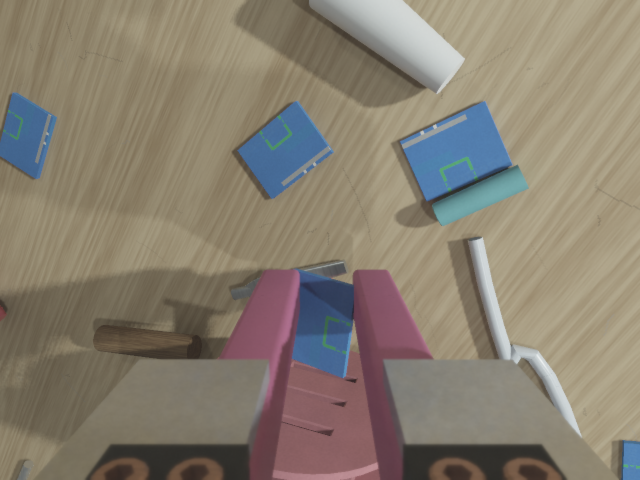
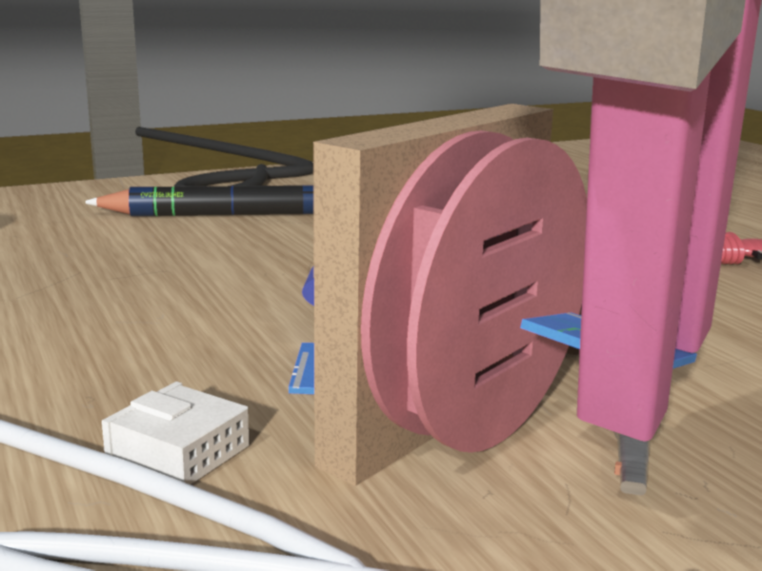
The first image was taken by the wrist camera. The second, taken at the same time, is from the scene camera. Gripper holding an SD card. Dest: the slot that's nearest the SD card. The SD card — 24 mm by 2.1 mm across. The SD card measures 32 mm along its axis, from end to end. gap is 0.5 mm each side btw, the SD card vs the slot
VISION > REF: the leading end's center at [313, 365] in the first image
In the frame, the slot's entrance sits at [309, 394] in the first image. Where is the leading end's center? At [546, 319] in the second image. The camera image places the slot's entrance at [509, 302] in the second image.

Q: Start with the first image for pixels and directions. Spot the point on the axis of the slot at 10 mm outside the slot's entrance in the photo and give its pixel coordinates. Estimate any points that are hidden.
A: [312, 368]
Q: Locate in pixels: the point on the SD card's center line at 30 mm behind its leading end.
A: [323, 283]
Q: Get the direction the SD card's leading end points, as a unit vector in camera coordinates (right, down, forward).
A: [-0.12, 0.97, 0.22]
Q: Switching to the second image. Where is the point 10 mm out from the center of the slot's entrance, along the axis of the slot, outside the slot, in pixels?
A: [545, 312]
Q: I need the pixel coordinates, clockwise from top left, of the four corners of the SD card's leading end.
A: [521, 318], [570, 312], [568, 320], [519, 327]
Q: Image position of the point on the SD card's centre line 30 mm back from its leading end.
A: [668, 360]
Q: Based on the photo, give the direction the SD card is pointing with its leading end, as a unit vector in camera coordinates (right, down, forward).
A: [-0.77, -0.27, 0.58]
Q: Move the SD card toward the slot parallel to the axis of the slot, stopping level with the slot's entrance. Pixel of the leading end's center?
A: [509, 309]
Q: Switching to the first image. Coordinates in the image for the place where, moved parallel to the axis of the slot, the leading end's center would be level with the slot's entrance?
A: [310, 391]
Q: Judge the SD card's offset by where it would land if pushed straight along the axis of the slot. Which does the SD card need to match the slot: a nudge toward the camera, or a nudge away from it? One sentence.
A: It needs a nudge toward the camera.
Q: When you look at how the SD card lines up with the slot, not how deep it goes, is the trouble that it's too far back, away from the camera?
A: Yes
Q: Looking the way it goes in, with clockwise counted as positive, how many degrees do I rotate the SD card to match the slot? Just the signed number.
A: -13
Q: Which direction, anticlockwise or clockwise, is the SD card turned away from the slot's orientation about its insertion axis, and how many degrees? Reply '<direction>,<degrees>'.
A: clockwise,13
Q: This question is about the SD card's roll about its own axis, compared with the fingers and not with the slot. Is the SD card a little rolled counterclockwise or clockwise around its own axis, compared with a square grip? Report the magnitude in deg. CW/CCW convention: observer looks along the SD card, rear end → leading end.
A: clockwise, 29°
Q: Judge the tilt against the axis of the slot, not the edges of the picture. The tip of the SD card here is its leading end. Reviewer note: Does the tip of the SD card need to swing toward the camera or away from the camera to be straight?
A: The tip needs to swing 3° away from the camera.
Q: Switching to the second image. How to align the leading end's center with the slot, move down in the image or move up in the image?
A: up
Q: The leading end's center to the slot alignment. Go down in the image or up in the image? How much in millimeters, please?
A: up, 1.6 mm
